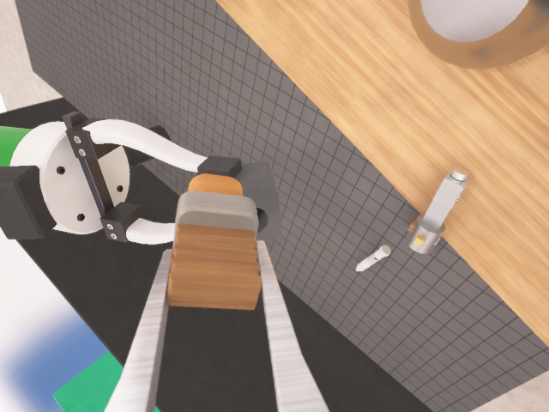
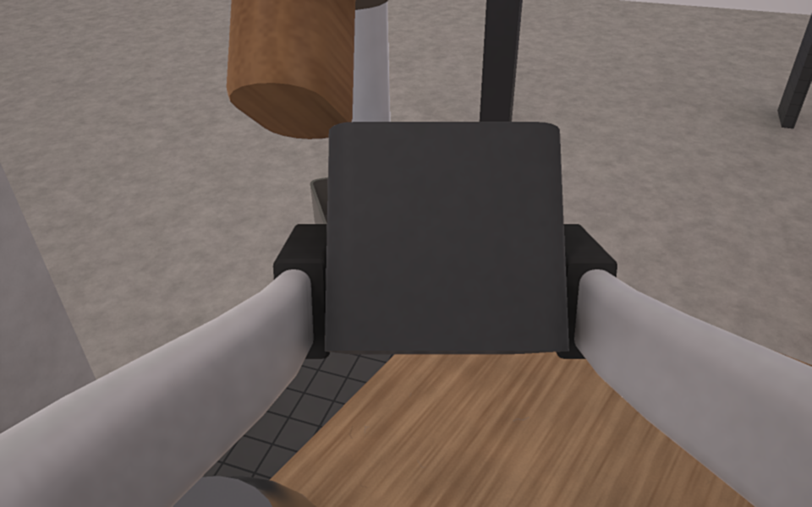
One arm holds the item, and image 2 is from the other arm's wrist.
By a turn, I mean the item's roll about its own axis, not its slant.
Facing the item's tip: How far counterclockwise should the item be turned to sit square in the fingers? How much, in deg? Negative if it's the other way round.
-13
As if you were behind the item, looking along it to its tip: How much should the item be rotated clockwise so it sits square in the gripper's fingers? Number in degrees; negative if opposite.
-13
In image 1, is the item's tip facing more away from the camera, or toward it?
Away
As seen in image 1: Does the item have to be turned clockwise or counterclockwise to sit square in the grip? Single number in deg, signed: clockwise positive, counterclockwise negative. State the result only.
-13
